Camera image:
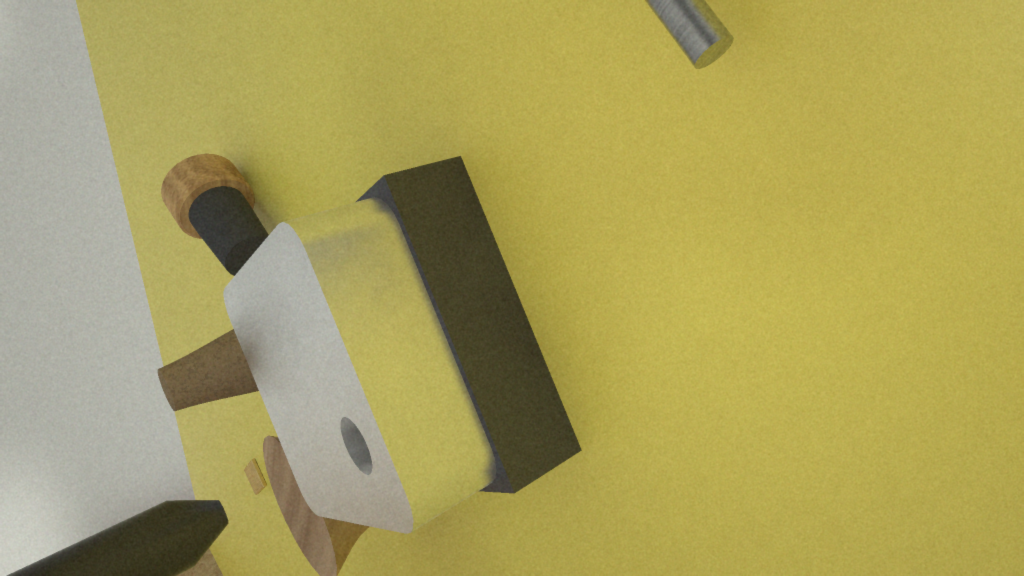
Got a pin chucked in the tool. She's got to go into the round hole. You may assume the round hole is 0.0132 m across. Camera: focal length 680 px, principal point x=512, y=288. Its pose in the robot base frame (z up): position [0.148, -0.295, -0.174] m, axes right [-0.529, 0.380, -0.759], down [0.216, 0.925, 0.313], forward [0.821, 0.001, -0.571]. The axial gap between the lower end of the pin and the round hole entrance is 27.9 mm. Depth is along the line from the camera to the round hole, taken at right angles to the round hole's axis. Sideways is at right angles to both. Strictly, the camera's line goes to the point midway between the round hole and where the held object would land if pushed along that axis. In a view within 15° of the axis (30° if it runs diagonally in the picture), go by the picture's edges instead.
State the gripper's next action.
It's lined up and straight, so guide it straight in.
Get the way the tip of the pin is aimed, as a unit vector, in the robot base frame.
[0.00, 0.00, -1.00]
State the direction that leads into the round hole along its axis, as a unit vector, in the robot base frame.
[0.00, 0.00, -1.00]
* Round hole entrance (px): x=356, y=446
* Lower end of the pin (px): x=223, y=511
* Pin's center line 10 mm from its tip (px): x=167, y=539
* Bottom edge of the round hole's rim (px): x=369, y=474
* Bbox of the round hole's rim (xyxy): [340, 417, 372, 474]
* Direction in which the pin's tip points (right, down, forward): [0.76, -0.31, 0.57]
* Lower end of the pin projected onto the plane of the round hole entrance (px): x=355, y=445
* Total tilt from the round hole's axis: 0.0 degrees
